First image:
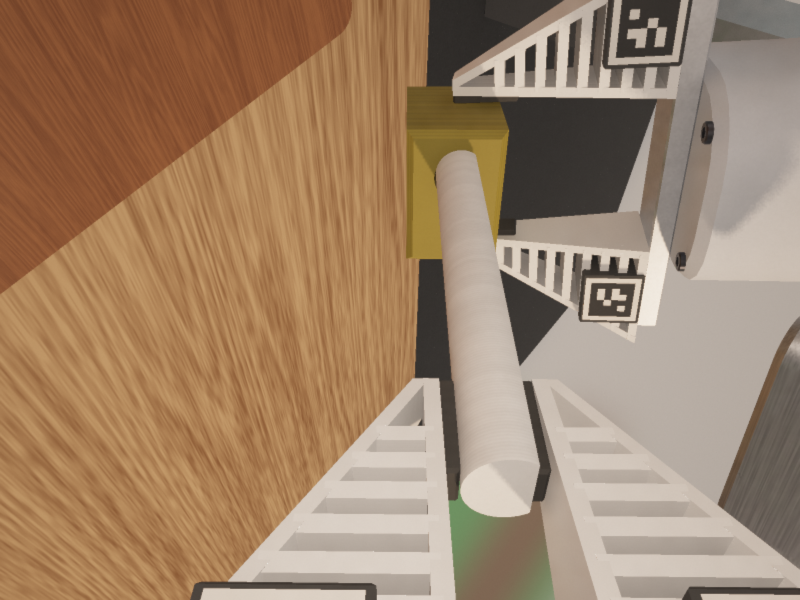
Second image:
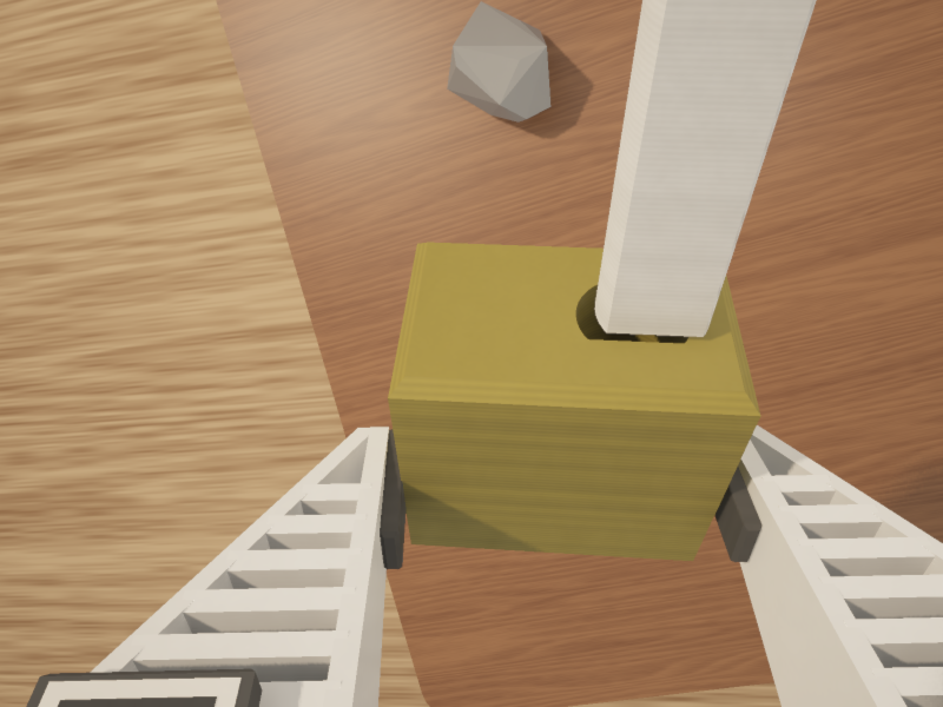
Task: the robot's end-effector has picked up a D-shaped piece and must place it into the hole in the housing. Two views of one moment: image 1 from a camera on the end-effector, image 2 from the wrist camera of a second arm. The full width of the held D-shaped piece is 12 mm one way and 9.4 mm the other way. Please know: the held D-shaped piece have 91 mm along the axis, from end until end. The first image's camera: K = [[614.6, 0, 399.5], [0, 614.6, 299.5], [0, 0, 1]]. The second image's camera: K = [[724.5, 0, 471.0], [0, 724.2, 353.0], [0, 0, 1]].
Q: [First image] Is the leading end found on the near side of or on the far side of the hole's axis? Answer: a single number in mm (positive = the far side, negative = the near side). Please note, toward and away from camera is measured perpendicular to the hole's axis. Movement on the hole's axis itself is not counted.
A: -1.7
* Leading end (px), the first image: (460,173)
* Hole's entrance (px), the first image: (459,177)
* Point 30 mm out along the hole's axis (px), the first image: (468,242)
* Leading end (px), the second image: (651,311)
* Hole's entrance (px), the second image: (633,317)
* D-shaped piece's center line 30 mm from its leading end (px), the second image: (719,28)
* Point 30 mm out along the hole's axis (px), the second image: (692,42)
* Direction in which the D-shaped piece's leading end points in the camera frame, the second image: [0.01, 0.67, 0.74]
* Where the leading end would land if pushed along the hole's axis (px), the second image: (650,318)
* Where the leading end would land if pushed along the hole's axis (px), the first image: (459,171)
